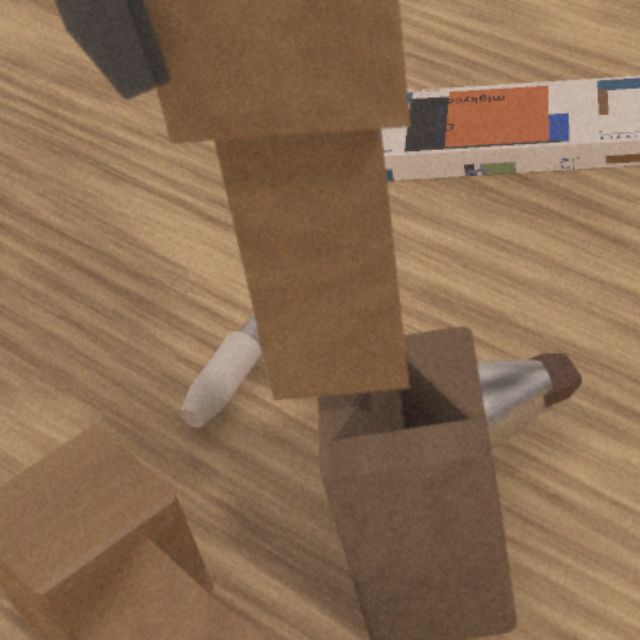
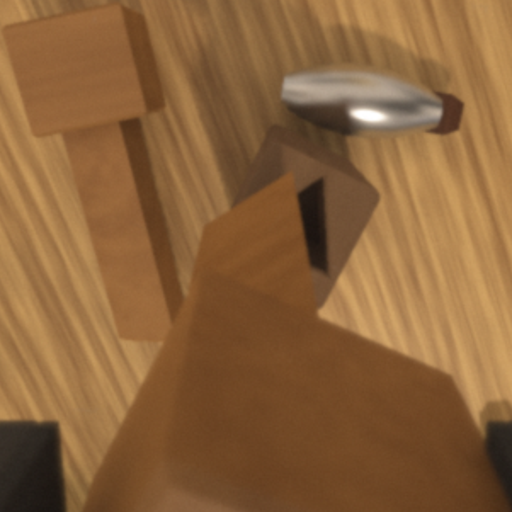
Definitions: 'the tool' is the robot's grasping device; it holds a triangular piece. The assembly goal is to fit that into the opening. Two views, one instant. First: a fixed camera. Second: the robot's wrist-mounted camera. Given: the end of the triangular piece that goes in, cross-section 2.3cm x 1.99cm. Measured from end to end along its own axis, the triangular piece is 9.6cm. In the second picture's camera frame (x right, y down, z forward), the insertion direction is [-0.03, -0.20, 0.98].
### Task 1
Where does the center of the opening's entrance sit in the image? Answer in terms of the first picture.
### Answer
(399, 399)

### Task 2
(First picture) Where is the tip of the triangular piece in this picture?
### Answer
(341, 368)

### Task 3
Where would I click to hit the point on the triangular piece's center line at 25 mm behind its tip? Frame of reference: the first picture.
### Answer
(325, 270)

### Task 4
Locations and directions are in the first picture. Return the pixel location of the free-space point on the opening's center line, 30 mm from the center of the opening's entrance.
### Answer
(371, 273)

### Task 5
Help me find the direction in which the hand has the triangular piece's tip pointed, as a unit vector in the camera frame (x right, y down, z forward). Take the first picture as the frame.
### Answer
[-0.03, 0.62, 0.78]

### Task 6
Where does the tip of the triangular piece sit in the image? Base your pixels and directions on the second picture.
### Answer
(264, 220)

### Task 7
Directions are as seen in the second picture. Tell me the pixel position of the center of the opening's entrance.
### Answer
(297, 228)

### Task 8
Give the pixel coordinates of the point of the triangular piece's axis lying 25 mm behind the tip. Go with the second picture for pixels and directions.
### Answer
(265, 269)

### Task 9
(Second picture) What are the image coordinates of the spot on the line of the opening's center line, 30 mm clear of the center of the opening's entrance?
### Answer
(303, 267)

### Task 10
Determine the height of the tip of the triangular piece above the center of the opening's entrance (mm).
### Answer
9.3

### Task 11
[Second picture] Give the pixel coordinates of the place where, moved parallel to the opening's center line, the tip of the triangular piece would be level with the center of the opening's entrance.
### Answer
(264, 211)

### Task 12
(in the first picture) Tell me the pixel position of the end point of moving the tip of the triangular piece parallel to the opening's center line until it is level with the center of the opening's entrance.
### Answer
(351, 405)

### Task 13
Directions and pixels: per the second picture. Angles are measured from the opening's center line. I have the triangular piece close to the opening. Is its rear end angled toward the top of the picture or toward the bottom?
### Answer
Bottom

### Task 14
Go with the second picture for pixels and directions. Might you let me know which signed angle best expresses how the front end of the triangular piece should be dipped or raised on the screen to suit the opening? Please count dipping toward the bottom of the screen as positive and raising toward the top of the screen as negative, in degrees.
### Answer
+8°

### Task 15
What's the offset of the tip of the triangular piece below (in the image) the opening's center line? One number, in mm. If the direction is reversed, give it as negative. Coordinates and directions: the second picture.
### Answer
-4.1

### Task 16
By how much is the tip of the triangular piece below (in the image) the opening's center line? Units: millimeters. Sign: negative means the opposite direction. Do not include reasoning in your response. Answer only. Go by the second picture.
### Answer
-4.1

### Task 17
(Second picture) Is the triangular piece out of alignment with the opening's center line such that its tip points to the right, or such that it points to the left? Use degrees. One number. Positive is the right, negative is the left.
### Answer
-1

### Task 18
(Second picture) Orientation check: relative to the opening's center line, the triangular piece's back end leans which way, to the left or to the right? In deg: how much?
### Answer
1 deg right
